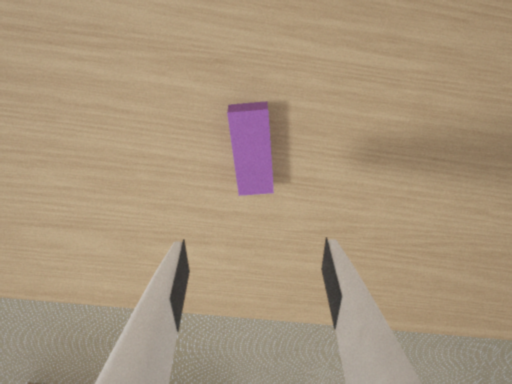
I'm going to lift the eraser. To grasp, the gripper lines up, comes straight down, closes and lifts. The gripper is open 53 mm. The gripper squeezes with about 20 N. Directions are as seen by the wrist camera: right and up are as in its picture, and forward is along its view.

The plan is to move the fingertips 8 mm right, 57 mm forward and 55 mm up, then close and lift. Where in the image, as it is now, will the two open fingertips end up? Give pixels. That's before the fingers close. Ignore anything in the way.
(222, 137) and (318, 135)

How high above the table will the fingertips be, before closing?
6 mm

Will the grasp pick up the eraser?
Yes.
